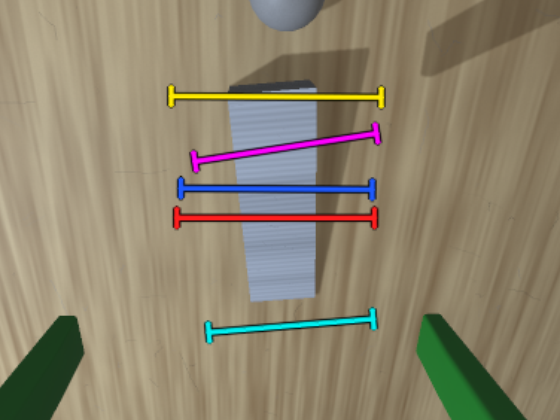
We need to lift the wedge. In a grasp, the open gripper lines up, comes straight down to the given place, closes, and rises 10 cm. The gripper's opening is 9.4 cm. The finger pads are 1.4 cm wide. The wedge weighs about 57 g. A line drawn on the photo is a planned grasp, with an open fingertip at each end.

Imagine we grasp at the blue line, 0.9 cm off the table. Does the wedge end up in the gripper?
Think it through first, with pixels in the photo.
Open fingertips: (180, 188) and (372, 189)
Way in: clear.
The fingers overlap it by 1.0 cm from their tips.
Width at the pads: 3.7 cm
Once gripped, the pads press on it about 5° from head-on.
Weight: about 57 g
Center of mass: (275, 178), 0.5 cm horizontally from the middle of where it's gripped
The pads can hold that.
Answer: Yes
